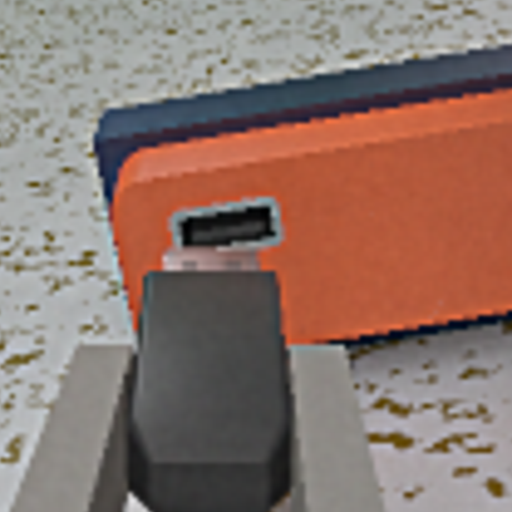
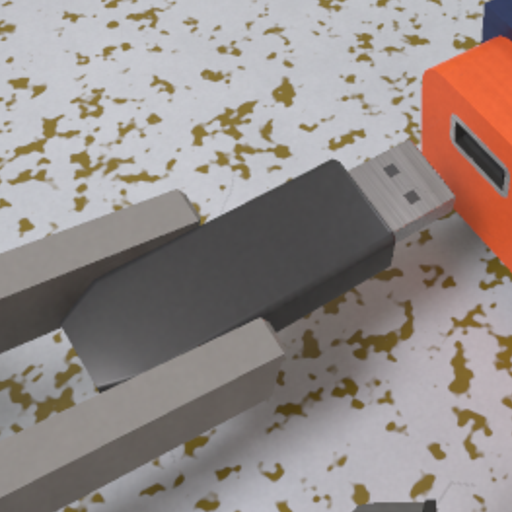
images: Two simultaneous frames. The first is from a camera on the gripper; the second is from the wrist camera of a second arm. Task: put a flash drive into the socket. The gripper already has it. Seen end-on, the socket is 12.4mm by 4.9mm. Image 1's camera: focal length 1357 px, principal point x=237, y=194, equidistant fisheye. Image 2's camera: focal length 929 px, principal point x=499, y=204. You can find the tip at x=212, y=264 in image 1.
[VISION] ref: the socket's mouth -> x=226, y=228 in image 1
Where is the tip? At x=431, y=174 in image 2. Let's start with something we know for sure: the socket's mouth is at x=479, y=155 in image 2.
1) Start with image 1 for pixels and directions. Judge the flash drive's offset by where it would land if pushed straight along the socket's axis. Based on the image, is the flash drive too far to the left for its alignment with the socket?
Yes

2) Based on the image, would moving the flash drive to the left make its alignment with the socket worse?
Yes

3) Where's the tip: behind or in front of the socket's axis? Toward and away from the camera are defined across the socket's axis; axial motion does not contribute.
Behind

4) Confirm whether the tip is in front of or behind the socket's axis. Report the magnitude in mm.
2.1 mm behind
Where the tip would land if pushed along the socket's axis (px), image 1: x=213, y=242
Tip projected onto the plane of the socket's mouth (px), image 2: x=470, y=154
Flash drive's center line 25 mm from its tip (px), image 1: x=210, y=351
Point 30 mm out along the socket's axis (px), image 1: x=224, y=326
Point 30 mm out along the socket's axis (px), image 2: x=305, y=248
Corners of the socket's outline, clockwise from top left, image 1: x=177, y=219, x=269, y=204, x=275, y=237, x=184, y=252
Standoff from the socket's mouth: 7.2 mm
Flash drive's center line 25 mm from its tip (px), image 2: x=285, y=254

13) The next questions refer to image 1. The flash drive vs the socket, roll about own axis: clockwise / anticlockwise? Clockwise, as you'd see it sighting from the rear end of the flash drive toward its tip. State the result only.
Clockwise
